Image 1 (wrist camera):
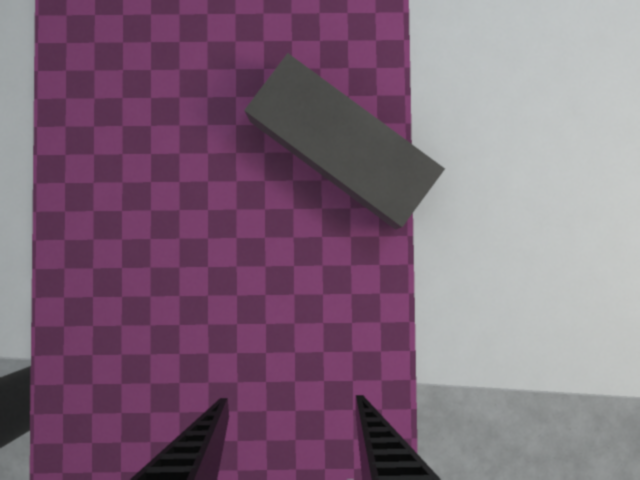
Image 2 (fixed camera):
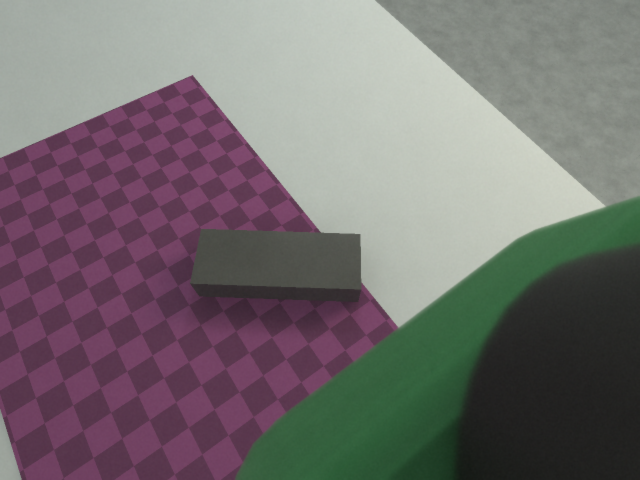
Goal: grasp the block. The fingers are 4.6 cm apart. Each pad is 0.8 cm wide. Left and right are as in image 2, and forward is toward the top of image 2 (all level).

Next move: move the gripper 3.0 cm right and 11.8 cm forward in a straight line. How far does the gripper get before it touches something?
All the way
